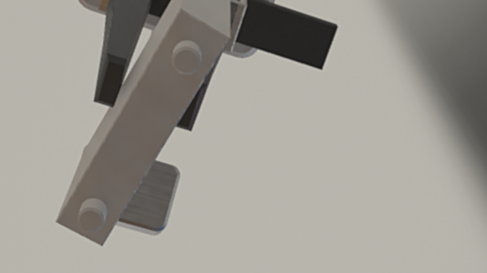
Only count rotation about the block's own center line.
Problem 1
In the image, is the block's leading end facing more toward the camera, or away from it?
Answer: Toward
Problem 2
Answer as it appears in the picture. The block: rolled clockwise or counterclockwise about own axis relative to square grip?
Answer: Clockwise
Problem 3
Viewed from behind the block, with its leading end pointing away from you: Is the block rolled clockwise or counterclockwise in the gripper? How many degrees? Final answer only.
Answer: Counterclockwise, 13°
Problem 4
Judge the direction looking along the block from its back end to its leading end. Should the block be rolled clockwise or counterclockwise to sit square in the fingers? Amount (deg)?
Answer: Clockwise, 13°
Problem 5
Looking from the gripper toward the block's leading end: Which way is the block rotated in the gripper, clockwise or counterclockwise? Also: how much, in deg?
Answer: Counterclockwise, 13°
